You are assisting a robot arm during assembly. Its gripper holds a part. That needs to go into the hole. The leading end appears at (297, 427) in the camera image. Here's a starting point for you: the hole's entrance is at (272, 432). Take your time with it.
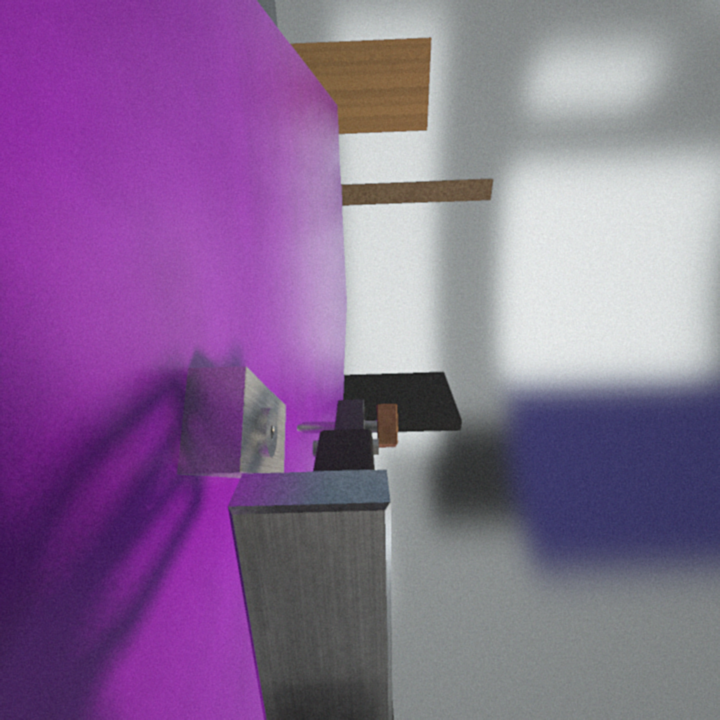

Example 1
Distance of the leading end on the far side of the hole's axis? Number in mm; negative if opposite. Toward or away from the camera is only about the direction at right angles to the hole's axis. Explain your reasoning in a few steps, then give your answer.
Leading end at (297, 427), hole at (272, 432)
Gap along the axis ≈ 8.5 mm
Pushed straight in, it lands at (277, 428)
Its miss has a component of 5.3 px away from the camera
Scale that way ≈ 0.54 px/mm
Offset = 5.3 / 0.54 = 9.8 mm
Answer: 9.8
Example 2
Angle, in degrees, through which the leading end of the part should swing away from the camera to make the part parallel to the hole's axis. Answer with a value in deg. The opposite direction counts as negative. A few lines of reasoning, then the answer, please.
If it were straight, the part would be seen about 81° from end-on
It's seen about 80° from end-on
Its tail end leans 81 - 80 = 1° toward the camera, so its leading end points away from the camera
Answer: -1
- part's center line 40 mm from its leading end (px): (393, 426)
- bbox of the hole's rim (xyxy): [270, 424, 273, 439]
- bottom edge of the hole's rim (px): (272, 439)
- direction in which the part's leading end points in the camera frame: [-1.00, 0.02, 0.04]
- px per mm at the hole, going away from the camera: 0.6
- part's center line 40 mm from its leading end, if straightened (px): (392, 424)
